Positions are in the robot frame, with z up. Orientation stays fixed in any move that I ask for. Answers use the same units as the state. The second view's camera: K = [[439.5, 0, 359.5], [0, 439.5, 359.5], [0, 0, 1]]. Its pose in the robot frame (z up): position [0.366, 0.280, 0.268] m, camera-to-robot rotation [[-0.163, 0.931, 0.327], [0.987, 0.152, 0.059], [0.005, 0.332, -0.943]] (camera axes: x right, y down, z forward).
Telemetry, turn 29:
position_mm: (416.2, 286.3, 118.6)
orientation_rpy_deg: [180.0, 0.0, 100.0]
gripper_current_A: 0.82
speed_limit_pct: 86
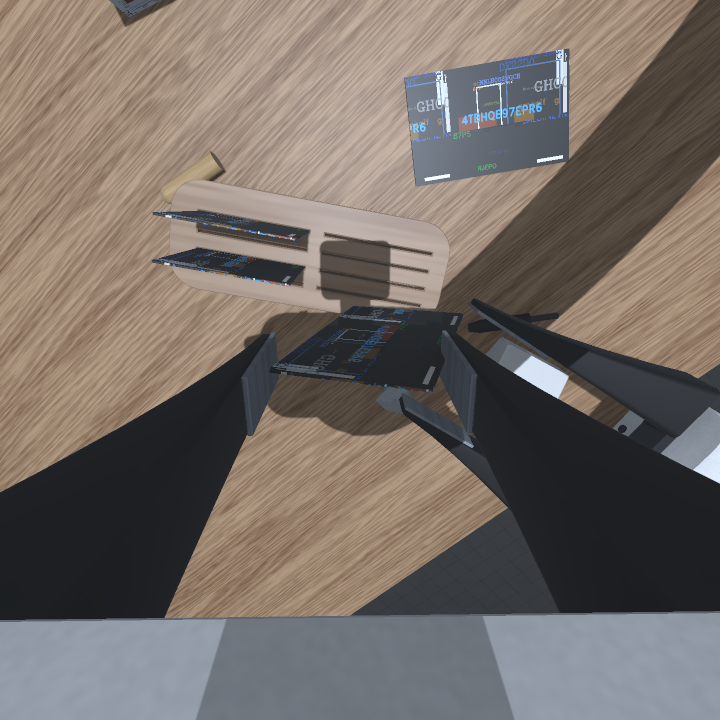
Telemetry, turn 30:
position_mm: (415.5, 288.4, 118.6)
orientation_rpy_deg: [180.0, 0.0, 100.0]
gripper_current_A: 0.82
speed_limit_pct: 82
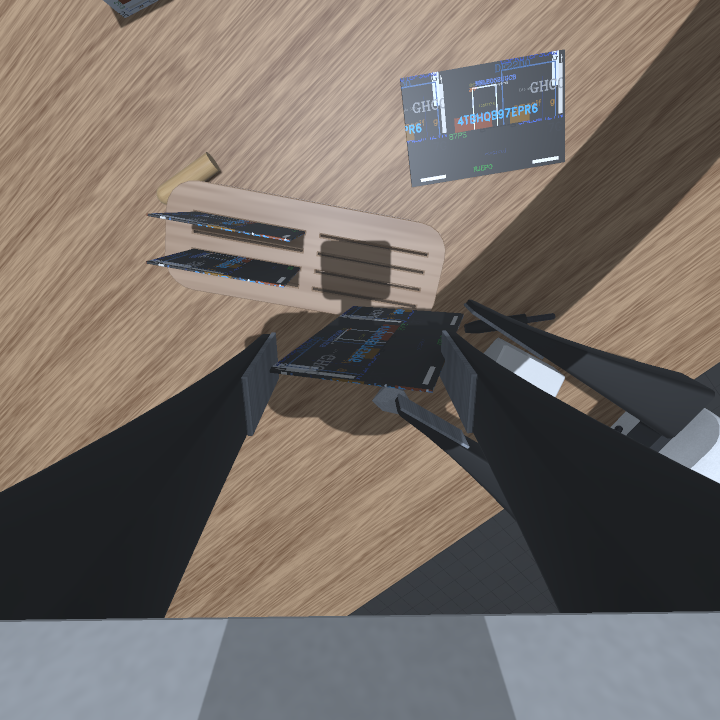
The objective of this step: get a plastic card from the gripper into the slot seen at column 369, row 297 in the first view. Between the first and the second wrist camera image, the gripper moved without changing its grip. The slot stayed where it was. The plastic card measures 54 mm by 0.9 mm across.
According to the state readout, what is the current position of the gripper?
(415.5, 288.4, 118.6)
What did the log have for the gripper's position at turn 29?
(416.2, 286.3, 118.6)
